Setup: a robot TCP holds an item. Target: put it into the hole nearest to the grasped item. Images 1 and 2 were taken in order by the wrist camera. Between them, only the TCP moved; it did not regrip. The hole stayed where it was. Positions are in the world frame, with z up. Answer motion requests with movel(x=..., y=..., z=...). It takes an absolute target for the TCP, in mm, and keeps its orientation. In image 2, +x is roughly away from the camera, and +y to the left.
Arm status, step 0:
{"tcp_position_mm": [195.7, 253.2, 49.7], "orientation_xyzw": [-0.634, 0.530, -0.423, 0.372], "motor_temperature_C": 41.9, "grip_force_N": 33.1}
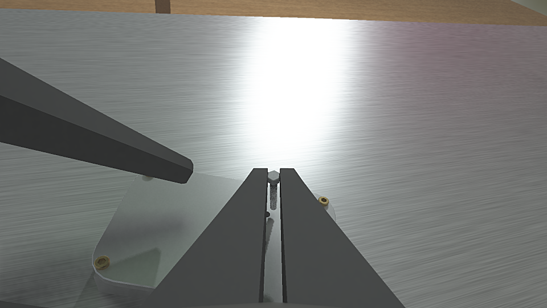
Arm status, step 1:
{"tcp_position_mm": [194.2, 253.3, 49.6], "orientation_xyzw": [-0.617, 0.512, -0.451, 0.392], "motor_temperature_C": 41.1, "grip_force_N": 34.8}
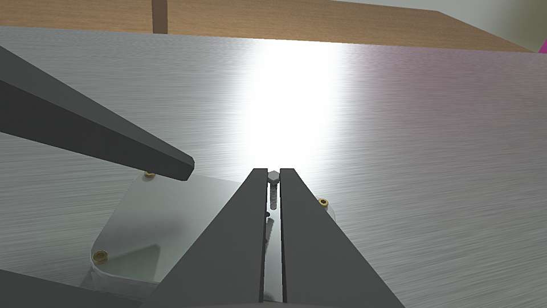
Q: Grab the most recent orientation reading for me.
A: [-0.617, 0.512, -0.451, 0.392]
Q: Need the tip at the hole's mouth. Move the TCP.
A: movel(x=191.9, y=255.8, z=47.3)
